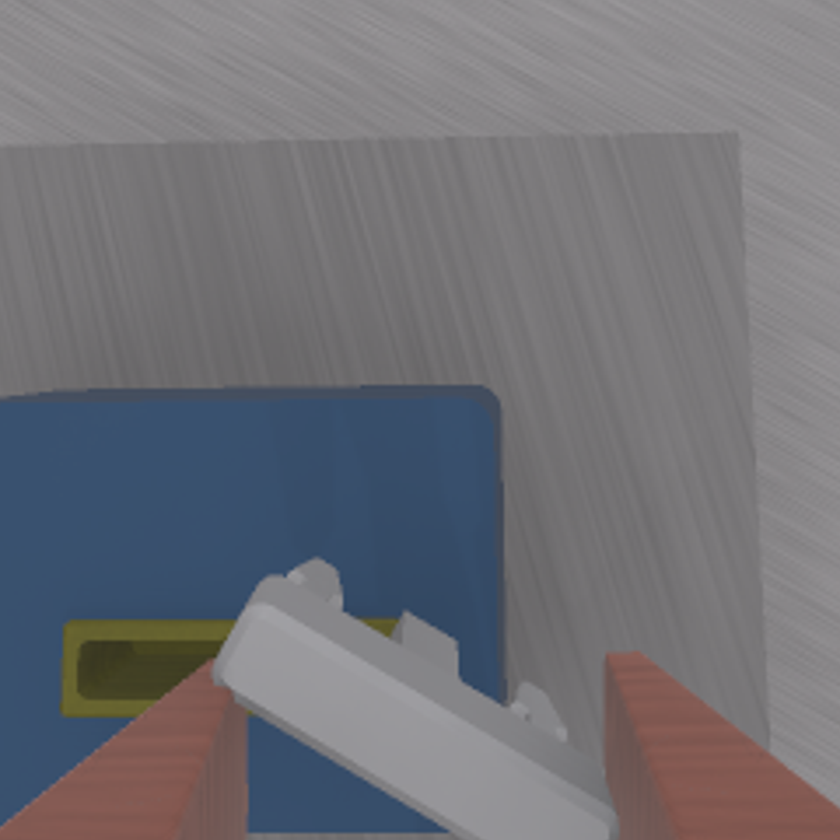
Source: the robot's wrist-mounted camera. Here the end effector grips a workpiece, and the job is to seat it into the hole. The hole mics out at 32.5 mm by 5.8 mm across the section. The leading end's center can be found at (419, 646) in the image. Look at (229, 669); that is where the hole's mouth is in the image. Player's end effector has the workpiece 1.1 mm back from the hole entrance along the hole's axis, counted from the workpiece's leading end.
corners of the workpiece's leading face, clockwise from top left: (314, 555), (548, 694), (526, 738), (290, 597)
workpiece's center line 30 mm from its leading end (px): (415, 729)
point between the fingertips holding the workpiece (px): (426, 739)
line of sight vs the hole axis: 16°
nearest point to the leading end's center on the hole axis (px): (227, 671)
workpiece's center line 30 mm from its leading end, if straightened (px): (393, 716)
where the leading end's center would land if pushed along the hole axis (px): (420, 643)
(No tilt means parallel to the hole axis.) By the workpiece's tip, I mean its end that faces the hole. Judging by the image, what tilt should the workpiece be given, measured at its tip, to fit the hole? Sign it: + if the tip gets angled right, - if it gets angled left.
4°
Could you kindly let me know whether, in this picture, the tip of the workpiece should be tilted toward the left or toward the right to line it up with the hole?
The tip should be tilted toward the right.
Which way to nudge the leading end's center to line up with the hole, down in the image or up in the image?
down
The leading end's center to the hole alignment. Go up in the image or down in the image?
down
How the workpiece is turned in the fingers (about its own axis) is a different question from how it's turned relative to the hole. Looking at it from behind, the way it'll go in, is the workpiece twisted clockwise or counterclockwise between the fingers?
clockwise
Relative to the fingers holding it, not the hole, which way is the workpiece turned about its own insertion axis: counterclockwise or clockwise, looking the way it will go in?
Clockwise
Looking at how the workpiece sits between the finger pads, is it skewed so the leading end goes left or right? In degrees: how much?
0°
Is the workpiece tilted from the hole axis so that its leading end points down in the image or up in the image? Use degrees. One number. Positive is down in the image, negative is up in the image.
-2
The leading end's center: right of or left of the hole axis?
right
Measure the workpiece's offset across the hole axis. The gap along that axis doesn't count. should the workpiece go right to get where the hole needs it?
no
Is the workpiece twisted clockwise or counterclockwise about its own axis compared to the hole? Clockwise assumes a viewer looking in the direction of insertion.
clockwise
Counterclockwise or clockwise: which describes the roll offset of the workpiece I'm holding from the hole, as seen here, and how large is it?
Clockwise, 30°.
